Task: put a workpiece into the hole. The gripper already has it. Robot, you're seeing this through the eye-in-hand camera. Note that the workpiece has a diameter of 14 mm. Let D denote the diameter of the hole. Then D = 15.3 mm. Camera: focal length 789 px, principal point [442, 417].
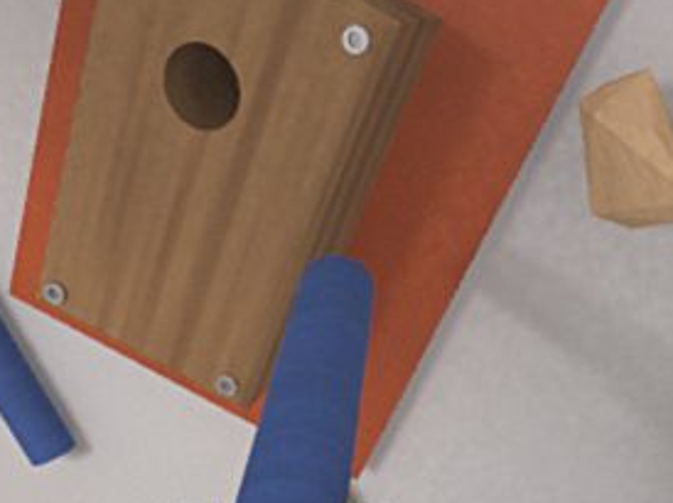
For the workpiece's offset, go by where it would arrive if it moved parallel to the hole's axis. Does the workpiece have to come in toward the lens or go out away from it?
out

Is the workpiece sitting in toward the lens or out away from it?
in

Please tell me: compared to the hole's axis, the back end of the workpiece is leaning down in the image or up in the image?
Down

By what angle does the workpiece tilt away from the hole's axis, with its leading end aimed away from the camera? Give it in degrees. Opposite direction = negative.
7

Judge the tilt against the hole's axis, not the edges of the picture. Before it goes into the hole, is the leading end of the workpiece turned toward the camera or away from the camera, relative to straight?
away

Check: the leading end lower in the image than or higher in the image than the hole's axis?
Lower

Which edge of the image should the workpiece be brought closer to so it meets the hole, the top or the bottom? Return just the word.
top
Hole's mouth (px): [201, 87]
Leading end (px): [337, 289]
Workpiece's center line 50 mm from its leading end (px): [300, 464]
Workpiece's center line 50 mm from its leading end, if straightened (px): [212, 408]
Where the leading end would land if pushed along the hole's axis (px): [353, 274]
